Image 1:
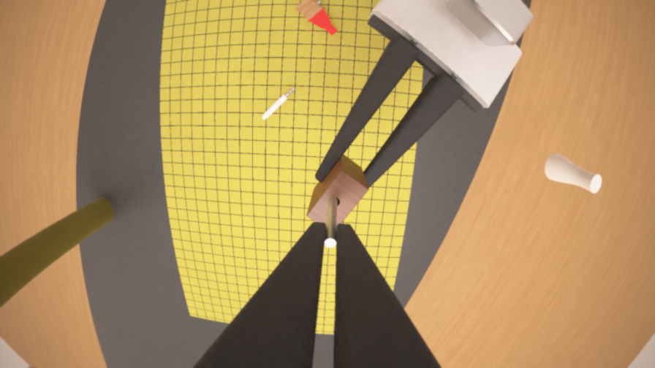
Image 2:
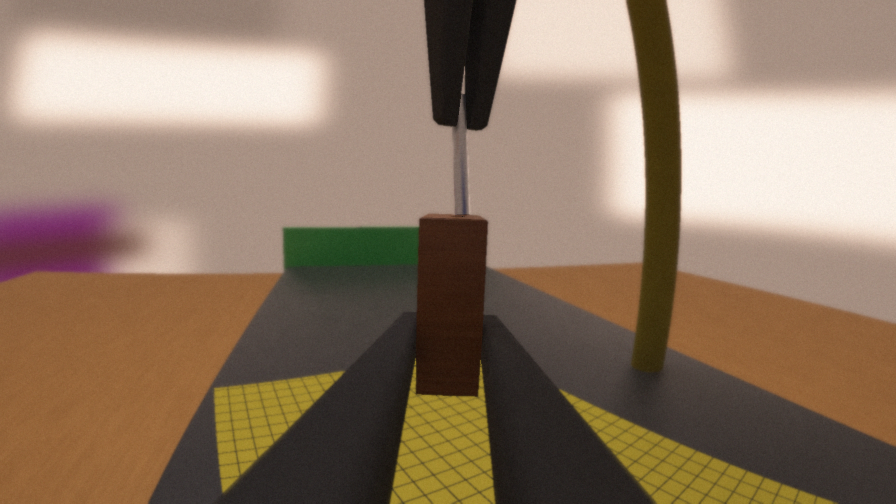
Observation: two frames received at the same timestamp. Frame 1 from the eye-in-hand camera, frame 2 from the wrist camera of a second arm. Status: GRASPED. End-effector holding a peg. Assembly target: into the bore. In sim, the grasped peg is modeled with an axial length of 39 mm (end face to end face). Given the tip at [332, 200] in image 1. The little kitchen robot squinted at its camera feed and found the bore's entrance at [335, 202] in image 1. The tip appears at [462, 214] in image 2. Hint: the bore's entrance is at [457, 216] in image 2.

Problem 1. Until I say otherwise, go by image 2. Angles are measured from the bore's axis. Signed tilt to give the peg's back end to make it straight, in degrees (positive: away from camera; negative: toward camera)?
-6°
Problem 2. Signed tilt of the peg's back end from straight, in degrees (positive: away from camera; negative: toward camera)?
+6°
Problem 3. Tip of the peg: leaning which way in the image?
Right
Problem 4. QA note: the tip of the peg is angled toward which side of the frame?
Right
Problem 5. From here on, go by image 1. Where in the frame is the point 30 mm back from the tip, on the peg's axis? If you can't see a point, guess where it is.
[331, 231]
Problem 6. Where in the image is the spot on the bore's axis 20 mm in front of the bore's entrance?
[334, 216]
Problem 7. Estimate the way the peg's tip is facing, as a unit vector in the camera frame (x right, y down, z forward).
[0.03, -0.39, 0.92]
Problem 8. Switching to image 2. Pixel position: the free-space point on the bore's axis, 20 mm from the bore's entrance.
[460, 151]
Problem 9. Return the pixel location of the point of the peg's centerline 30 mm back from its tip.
[459, 121]
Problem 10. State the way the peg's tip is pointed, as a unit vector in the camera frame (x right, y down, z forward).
[0.03, 1.00, 0.00]
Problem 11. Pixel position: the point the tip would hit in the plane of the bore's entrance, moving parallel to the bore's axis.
[462, 216]
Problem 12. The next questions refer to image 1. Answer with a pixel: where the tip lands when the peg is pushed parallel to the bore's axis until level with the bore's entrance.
[333, 200]
